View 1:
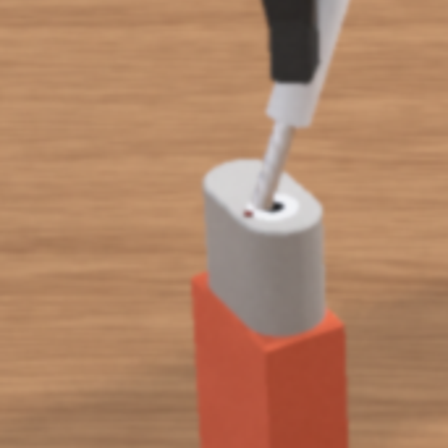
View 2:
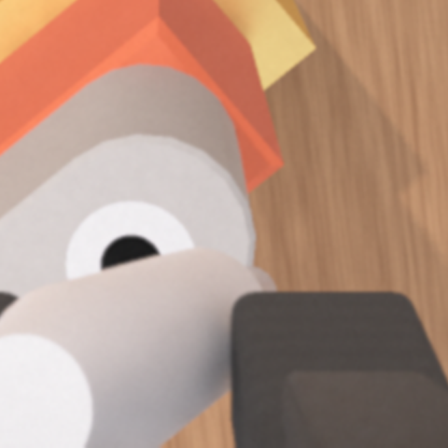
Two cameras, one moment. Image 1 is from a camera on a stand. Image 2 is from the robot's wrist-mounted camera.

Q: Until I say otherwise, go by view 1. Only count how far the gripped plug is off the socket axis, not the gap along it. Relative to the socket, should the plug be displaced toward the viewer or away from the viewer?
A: Away from the viewer

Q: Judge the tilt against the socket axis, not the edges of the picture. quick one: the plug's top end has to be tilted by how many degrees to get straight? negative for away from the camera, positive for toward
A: +9°

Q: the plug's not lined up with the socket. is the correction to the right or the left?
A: to the right

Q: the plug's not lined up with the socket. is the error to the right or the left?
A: to the left

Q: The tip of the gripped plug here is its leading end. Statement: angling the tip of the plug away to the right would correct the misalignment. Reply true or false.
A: true
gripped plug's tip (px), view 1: (260, 207)
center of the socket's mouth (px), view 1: (272, 207)
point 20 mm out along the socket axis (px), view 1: (268, 111)
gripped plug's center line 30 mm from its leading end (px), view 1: (307, 56)
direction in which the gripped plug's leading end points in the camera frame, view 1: [-0.30, 0.94, 0.19]
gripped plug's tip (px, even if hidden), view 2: (249, 295)
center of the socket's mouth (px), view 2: (131, 264)
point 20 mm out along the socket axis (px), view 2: (126, 384)
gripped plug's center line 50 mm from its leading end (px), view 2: (39, 400)
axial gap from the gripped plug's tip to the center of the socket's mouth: 5 mm
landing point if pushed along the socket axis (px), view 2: (246, 271)
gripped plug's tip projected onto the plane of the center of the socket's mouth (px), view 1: (261, 229)
